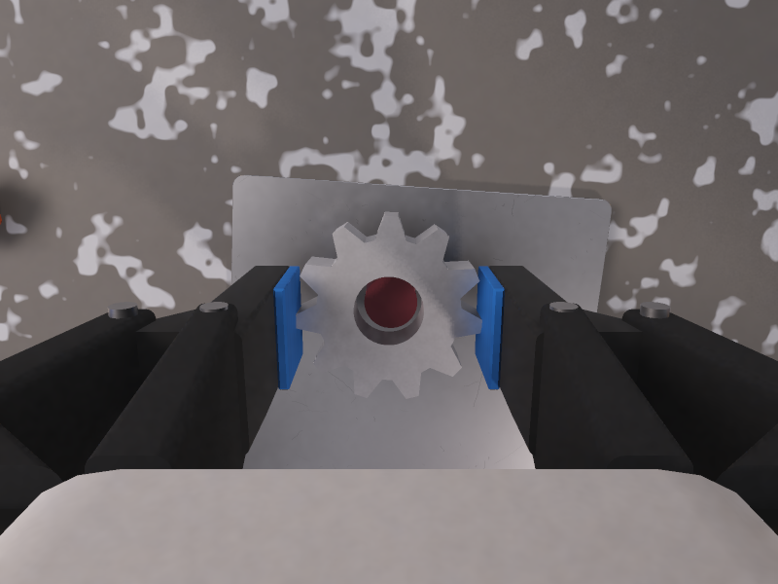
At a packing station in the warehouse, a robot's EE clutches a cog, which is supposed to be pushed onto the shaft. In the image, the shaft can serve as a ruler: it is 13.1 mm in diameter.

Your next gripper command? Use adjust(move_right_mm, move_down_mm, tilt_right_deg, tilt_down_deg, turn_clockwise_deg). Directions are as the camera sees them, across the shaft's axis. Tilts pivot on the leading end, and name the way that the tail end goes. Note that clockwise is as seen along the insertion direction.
adjust(0.4, 0.6, 0, 0, 0)
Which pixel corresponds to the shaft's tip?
(390, 302)
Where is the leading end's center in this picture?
(389, 300)
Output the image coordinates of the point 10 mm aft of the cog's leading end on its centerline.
(388, 310)
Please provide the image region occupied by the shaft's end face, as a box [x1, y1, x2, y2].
[364, 276, 417, 327]
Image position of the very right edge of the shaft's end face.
(417, 302)
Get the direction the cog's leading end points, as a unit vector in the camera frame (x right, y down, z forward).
[0.01, -0.22, 0.98]
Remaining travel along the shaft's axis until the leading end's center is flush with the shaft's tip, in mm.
Hard to tell from nearly end-on: about 0 to 9 mm. A look from the side would help.
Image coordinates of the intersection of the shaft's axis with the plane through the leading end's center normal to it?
(390, 302)
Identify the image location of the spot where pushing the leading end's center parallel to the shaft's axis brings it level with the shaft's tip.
(389, 299)
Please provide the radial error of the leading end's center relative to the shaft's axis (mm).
0.8
